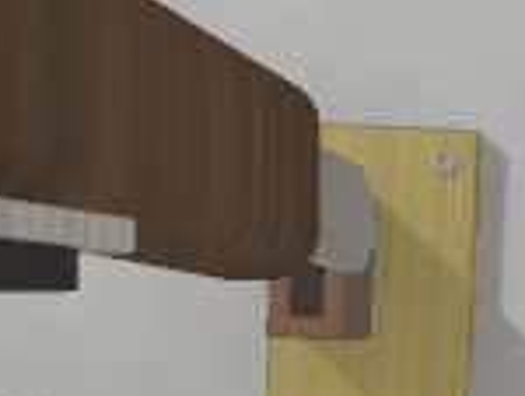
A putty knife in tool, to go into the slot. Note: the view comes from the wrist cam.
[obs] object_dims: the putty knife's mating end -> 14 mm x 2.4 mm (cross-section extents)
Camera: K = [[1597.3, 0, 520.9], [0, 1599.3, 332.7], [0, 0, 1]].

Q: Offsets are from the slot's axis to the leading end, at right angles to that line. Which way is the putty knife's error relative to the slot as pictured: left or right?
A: Right

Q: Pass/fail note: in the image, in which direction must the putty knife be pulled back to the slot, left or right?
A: Left

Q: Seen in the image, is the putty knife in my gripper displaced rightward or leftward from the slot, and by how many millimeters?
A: Rightward, 10.1 mm

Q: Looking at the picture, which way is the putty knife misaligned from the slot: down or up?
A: Up

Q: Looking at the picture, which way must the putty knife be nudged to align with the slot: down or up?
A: Down

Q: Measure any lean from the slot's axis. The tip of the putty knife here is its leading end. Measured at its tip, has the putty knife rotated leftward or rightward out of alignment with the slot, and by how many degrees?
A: Rightward, 8°

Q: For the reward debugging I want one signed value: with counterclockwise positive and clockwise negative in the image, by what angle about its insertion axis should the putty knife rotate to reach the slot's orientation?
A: -3°

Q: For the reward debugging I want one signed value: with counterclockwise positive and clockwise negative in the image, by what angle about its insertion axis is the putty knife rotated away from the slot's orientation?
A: 3°

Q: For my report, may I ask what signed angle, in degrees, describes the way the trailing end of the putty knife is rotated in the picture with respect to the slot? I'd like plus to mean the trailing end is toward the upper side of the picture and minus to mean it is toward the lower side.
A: +2°
